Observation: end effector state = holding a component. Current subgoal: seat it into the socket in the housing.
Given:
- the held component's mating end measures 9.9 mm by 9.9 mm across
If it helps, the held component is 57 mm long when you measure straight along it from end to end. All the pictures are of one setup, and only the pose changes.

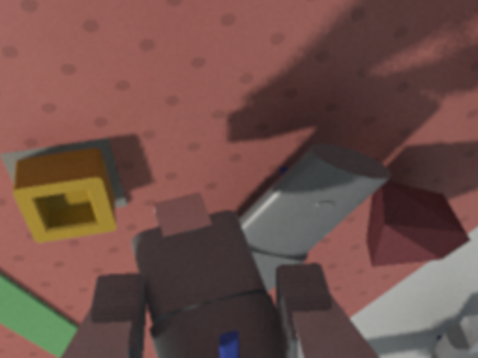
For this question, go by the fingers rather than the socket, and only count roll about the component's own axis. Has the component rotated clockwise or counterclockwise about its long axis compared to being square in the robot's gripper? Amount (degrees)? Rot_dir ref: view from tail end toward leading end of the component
clockwise, 0.1 deg
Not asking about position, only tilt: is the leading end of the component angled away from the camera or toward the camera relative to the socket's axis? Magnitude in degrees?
toward, 2.1 deg
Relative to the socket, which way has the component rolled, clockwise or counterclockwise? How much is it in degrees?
clockwise, 2.3 deg
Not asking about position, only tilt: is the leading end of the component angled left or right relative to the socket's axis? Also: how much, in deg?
left, 8.6 deg
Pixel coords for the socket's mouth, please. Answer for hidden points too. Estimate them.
(66, 211)

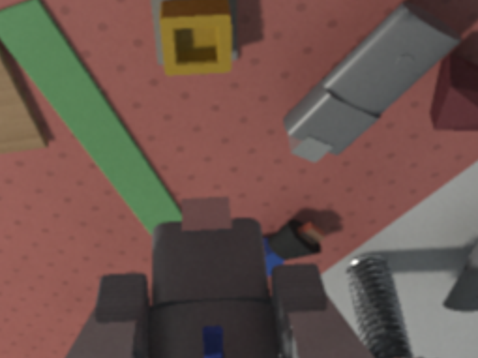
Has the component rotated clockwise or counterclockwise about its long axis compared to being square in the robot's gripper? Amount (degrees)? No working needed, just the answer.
0.0 deg
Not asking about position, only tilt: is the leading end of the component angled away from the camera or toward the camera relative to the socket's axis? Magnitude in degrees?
0.0 deg
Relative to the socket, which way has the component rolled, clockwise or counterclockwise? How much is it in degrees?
0.0 deg
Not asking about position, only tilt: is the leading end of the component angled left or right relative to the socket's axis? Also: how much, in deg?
0.0 deg
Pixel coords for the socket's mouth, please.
(196, 46)

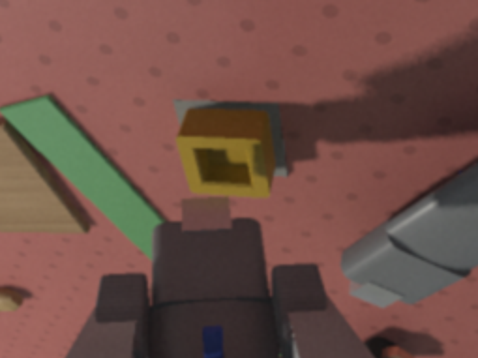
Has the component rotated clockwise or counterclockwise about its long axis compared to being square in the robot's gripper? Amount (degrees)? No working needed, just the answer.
0.0 deg
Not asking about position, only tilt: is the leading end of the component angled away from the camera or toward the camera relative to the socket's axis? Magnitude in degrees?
away, 6.3 deg
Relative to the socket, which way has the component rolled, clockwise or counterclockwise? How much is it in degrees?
clockwise, 7.7 deg
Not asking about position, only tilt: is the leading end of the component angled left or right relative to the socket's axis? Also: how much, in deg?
left, 14.7 deg
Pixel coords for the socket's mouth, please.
(223, 168)

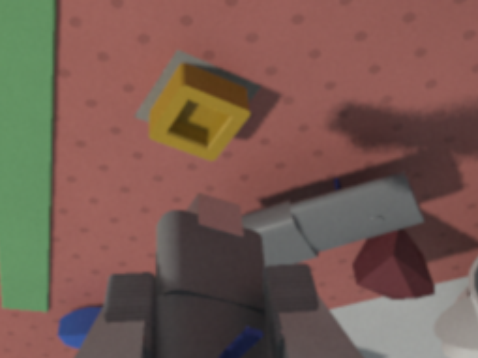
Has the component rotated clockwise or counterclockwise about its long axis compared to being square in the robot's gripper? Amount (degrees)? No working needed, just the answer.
clockwise, 28.0 deg
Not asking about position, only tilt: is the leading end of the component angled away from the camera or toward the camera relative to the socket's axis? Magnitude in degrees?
0.0 deg
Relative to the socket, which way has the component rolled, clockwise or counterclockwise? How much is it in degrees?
counterclockwise, 3.0 deg
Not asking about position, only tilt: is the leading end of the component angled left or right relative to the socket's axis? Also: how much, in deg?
right, 0.3 deg
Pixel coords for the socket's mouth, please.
(198, 125)

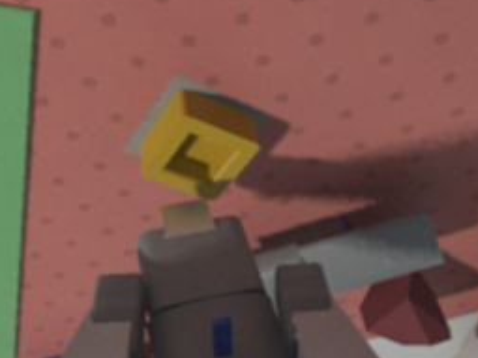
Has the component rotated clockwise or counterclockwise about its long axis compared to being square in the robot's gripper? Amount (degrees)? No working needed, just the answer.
counterclockwise, 0.2 deg
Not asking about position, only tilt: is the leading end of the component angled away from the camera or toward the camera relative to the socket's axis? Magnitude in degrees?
away, 1.7 deg
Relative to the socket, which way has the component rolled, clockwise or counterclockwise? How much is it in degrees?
counterclockwise, 33.6 deg
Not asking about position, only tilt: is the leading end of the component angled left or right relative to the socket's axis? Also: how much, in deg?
left, 6.8 deg
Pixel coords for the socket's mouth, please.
(200, 161)

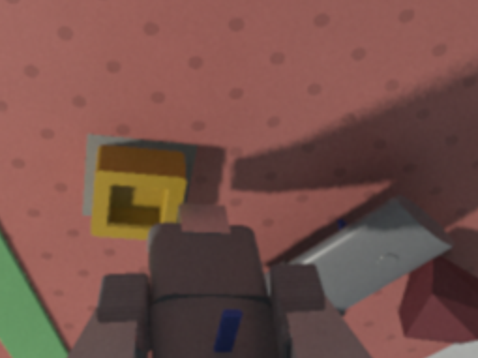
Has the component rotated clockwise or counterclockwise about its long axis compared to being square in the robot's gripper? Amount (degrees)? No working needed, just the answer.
clockwise, 10.9 deg
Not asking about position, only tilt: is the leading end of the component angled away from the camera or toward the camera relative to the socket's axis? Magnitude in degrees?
away, 0.9 deg
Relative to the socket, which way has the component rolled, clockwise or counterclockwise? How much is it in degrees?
counterclockwise, 0.7 deg
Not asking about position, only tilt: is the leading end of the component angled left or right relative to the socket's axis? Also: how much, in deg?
left, 2.6 deg
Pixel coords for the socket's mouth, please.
(137, 208)

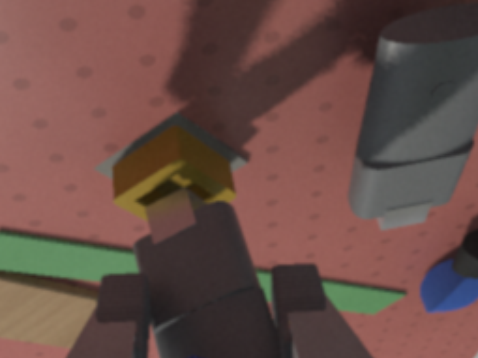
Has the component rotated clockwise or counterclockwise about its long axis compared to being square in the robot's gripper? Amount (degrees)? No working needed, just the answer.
counterclockwise, 27.0 deg
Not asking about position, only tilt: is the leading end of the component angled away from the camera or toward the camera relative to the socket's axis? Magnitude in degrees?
toward, 4.8 deg
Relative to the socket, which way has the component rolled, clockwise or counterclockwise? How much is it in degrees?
clockwise, 9.7 deg
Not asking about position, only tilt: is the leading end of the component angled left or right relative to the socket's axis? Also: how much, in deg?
left, 7.7 deg
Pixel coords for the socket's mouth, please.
(175, 199)

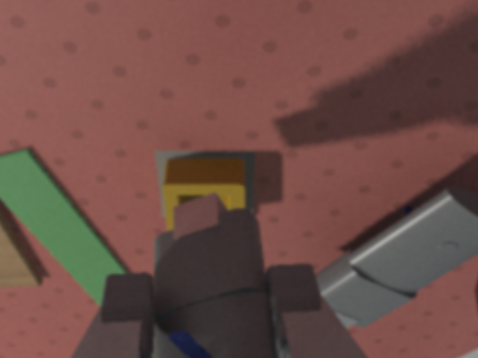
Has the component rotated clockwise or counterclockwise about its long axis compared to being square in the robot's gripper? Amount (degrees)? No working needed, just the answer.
counterclockwise, 23.9 deg
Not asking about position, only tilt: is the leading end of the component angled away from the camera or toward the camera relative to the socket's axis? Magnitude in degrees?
toward, 1.6 deg
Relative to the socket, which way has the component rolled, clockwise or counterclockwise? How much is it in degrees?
counterclockwise, 23.9 deg
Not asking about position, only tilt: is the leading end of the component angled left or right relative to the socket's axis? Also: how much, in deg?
left, 5.2 deg
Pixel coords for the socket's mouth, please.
(204, 212)
